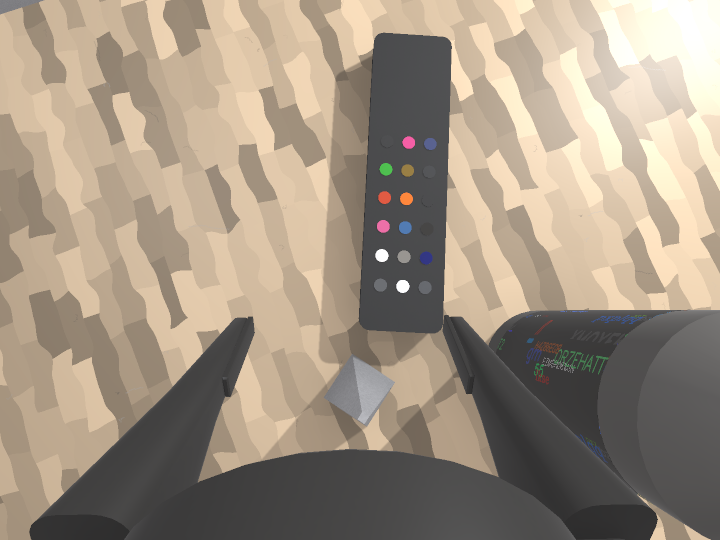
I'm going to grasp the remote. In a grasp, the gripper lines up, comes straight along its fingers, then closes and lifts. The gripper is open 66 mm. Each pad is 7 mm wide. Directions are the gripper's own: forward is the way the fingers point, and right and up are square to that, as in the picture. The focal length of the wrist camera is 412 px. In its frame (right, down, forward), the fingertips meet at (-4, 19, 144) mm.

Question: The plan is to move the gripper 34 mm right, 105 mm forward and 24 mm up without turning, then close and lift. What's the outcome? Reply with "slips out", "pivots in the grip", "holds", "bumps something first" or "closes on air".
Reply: holds

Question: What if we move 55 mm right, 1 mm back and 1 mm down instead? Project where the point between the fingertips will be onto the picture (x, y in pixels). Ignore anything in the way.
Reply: (504, 327)

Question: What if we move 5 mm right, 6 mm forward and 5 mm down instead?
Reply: (362, 324)
